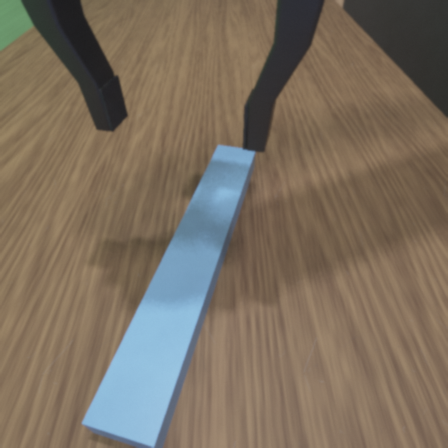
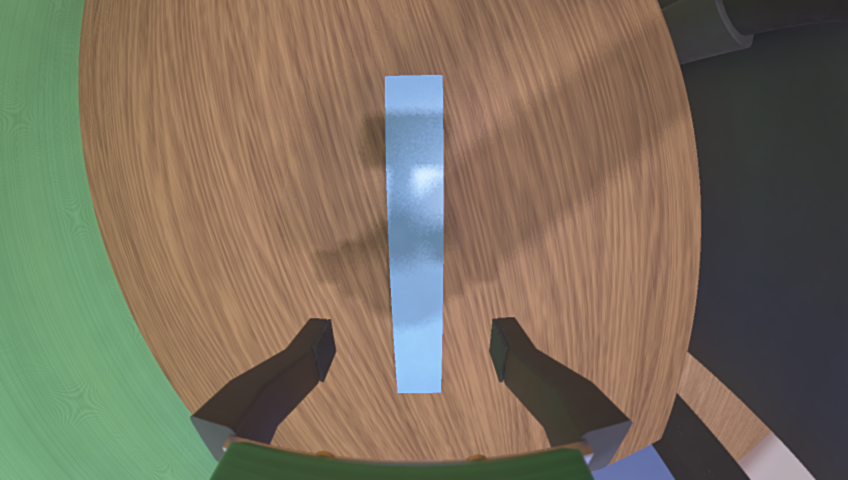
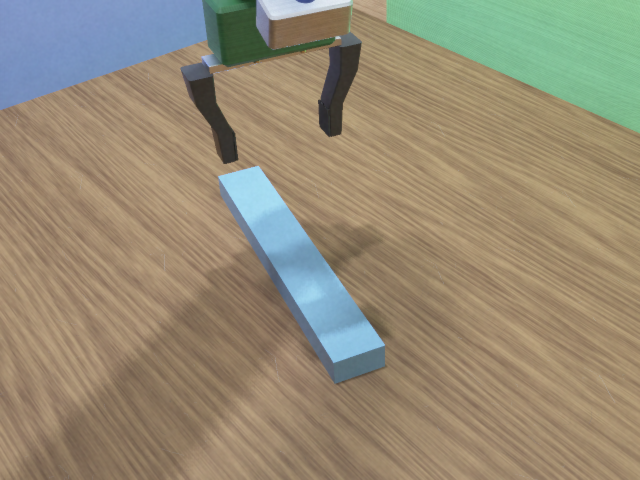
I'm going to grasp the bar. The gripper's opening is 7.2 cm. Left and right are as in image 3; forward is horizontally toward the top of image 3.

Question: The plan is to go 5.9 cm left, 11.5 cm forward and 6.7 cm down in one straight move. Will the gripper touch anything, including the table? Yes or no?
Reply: No
